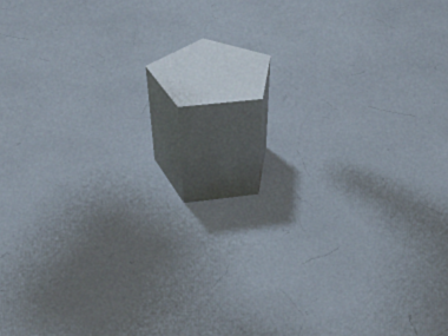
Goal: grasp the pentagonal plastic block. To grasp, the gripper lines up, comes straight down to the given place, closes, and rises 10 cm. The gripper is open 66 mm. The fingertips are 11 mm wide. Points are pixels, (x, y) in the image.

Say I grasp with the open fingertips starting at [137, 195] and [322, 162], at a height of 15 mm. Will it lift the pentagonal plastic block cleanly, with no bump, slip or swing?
No
